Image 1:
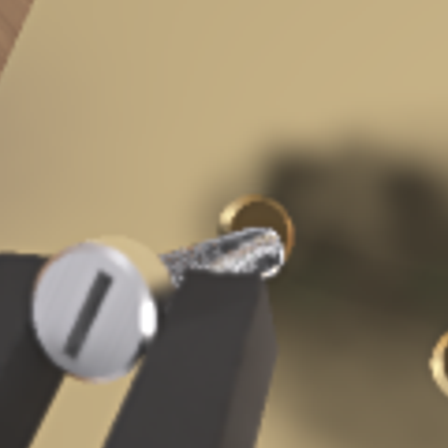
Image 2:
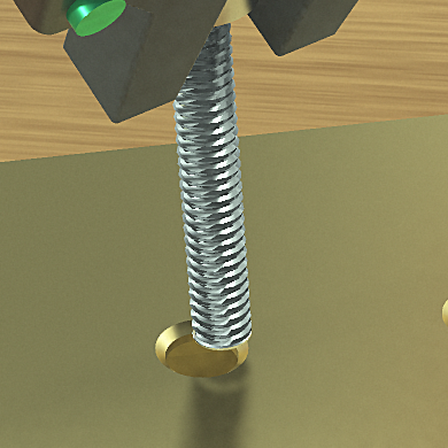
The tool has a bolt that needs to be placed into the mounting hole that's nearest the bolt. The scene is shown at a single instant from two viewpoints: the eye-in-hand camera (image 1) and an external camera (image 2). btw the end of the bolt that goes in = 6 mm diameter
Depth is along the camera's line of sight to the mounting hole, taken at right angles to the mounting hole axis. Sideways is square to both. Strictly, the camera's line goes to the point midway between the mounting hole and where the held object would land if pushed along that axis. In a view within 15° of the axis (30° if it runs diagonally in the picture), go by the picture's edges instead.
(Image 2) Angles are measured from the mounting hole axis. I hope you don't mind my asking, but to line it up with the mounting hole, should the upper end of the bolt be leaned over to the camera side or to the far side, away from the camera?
Camera side

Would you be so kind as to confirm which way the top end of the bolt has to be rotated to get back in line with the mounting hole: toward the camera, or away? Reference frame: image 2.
Toward

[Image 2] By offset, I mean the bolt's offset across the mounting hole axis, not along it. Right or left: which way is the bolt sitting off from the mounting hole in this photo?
right

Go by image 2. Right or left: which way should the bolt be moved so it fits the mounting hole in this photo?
left

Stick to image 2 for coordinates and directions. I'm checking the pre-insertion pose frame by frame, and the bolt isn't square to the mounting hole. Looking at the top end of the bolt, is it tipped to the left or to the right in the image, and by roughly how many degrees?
To the left, about 4°

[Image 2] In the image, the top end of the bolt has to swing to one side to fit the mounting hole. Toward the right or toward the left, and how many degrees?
Toward the right, 4°

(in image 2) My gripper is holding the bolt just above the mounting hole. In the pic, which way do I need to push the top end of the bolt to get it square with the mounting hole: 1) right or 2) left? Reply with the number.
1
